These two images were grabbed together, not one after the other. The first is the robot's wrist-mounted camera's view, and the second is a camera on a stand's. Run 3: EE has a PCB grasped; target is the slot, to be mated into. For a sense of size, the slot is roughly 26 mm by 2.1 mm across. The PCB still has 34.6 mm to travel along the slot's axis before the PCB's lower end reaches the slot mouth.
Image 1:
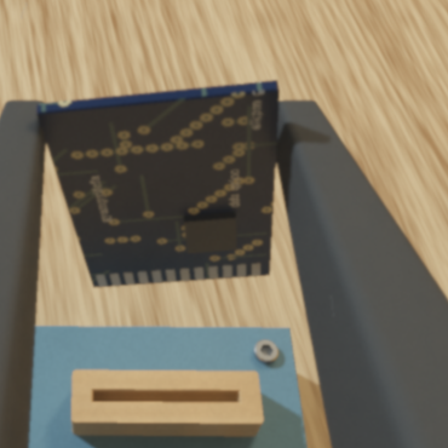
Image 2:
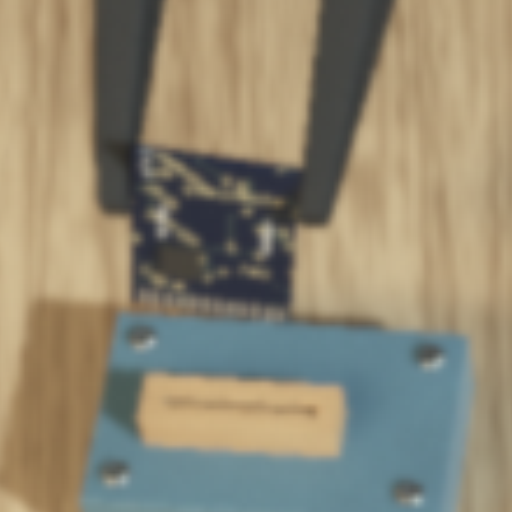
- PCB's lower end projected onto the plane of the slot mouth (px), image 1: (164, 370)
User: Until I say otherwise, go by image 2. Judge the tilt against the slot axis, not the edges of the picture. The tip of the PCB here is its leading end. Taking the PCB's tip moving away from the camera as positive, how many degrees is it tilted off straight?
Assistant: 2°
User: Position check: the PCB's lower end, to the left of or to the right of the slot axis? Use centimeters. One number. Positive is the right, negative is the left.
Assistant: -0.1
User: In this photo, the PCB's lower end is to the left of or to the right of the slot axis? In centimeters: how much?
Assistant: Left, 0.1 cm
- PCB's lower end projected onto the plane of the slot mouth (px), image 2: (236, 428)
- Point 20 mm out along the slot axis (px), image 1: (174, 349)
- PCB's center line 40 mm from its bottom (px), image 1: (155, 98)
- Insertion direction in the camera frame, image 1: [0.00, 0.59, 0.81]
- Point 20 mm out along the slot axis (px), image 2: (225, 336)
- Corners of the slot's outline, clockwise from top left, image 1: (92, 389), (239, 390), (240, 402), (92, 401)
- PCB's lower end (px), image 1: (180, 277)
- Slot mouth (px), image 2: (240, 404)
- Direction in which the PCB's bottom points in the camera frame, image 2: [-0.10, 0.53, 0.84]
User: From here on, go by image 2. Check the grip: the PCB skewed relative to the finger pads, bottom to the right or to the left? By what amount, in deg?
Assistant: Left, 8 degrees
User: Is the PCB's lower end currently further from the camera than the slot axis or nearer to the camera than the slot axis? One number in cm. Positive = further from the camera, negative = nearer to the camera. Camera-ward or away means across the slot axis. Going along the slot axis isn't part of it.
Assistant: -0.5
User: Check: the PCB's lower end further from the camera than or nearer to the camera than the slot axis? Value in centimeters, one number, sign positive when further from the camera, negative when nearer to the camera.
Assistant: -0.5
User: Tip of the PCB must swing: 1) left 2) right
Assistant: 2
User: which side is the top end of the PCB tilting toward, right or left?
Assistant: right
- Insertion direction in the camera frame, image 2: [0.05, 0.54, 0.84]
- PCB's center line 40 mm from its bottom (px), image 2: (217, 160)
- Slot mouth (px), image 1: (166, 396)
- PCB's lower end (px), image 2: (210, 309)
